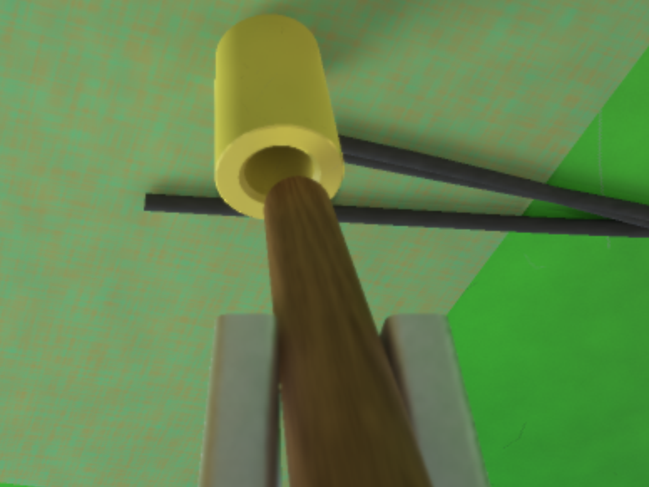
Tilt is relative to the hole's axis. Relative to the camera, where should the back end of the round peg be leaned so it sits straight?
Away from the camera
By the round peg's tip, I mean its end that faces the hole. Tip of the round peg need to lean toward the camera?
Yes
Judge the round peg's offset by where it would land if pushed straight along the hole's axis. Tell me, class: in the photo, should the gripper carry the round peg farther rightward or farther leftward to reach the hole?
It should carry it farther leftward.
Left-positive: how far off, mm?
-3 mm
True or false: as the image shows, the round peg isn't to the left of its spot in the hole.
True
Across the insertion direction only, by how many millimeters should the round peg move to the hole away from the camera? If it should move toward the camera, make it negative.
-5 mm
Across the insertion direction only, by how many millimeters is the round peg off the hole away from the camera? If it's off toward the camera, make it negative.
+5 mm
